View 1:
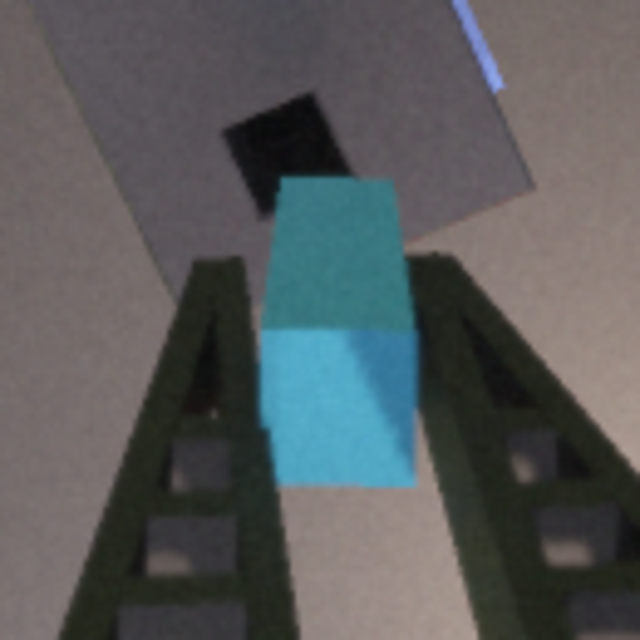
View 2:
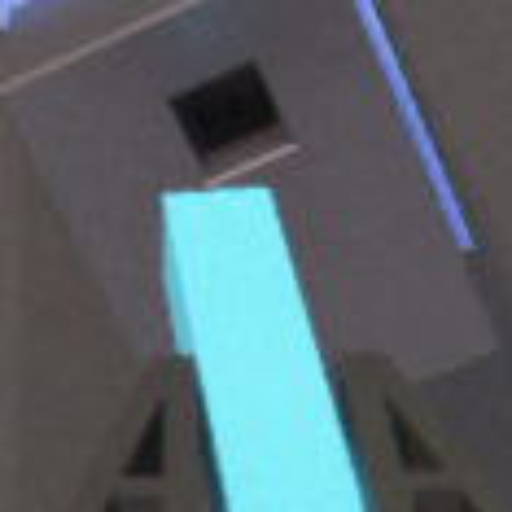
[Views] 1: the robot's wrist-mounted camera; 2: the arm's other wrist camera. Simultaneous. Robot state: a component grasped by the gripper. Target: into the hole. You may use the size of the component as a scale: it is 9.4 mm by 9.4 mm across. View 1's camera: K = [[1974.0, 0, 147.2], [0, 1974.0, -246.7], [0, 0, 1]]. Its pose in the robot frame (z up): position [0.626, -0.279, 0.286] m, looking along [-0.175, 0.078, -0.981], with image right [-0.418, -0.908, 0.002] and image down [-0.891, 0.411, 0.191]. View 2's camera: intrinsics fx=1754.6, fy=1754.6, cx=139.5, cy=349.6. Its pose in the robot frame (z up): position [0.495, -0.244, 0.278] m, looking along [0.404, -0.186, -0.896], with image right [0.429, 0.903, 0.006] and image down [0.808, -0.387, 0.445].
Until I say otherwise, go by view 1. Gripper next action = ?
Swing the component's back end 3° right and 13° farther from the camera, pivoting on its tip. Twist it 24° counterclockwise, as seen from its back end. Shift the component 3.1 mm left and 2.0 mm farther from the camera. Then guide it straight in.
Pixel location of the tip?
x=337, y=234
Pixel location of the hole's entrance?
x=286, y=155
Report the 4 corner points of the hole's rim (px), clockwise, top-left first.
x=220, y=132, x=312, y=92, x=352, y=178, x=261, y=217
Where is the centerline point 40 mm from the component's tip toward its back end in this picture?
x=337, y=374
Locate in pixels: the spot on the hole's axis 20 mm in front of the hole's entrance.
x=303, y=246
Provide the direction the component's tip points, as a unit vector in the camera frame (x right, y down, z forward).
[0.10, 0.02, 1.00]
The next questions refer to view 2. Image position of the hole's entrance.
x=230, y=123
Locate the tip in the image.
x=215, y=234
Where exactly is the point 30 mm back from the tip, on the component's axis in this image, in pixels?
x=268, y=452
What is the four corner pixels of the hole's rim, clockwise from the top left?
x=168, y=102, x=254, y=63, x=292, y=144, x=207, y=182
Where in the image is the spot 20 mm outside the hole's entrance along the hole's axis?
x=241, y=195
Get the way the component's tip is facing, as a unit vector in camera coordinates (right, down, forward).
[-0.11, -0.62, 0.78]
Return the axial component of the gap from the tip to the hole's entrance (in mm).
23.1 mm
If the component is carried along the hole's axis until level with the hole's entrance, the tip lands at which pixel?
x=205, y=147
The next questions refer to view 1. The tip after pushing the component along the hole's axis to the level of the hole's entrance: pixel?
x=314, y=130
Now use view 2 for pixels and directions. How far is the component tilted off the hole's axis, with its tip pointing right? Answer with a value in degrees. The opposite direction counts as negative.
-4
